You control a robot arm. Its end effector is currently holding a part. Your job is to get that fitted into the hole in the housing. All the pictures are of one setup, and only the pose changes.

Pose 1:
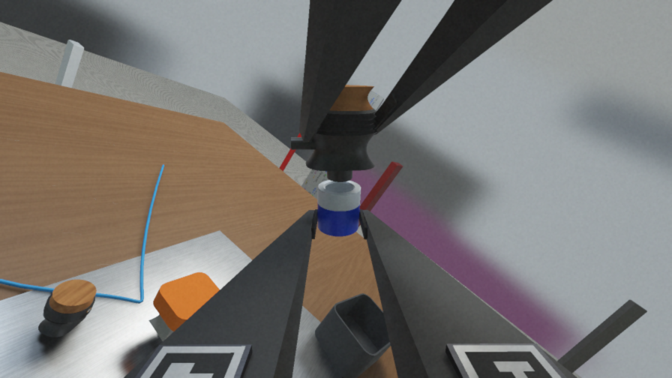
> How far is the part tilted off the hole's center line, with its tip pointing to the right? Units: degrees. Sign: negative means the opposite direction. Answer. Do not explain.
0
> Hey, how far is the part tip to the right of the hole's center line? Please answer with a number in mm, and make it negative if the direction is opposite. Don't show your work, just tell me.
0
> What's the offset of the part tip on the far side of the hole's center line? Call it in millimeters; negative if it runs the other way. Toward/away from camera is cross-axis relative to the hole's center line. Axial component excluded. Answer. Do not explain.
0
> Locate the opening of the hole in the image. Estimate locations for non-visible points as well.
[339, 186]
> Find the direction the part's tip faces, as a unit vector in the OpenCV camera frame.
[-0.02, 0.93, 0.38]

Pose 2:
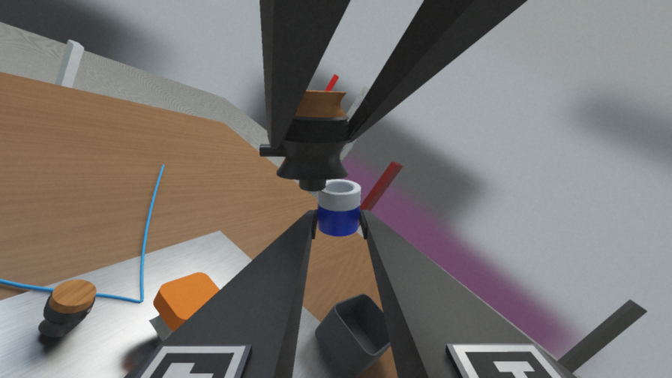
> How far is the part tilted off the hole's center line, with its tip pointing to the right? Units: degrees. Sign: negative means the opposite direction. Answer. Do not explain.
-1
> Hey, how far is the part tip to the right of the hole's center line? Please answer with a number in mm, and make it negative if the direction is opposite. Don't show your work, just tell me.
-14
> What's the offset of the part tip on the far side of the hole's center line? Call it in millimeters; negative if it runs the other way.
-8
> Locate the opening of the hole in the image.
[339, 186]
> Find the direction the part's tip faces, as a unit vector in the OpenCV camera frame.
[-0.04, 0.94, 0.35]
